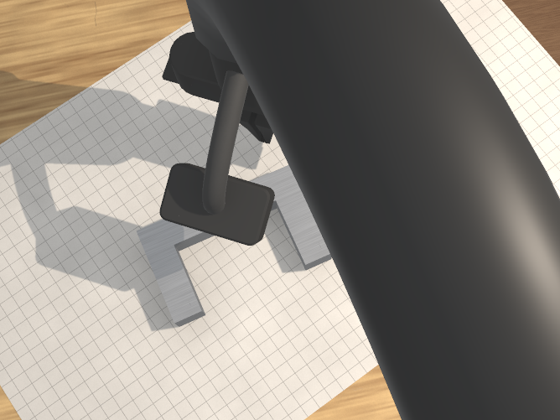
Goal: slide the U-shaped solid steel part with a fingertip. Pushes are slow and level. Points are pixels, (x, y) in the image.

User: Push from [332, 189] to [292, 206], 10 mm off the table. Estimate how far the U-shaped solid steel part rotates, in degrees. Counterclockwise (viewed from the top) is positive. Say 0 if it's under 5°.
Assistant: 0
